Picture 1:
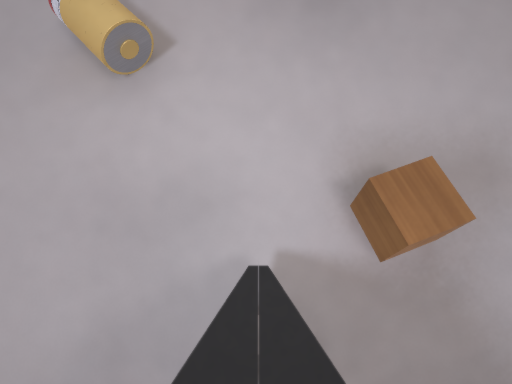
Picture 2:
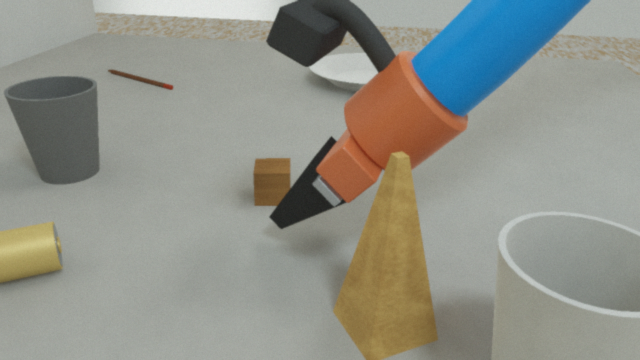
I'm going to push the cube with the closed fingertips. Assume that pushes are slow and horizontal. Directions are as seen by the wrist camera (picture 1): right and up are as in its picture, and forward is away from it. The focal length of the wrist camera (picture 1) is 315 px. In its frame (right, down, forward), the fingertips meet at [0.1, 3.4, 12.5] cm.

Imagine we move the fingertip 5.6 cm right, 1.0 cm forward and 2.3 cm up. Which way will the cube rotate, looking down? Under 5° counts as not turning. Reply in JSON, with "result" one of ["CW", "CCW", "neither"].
{"result": "neither"}

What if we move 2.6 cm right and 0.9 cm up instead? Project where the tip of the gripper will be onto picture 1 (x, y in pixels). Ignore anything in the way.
[324, 254]

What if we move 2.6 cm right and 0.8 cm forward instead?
[319, 272]

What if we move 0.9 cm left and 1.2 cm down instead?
[235, 308]
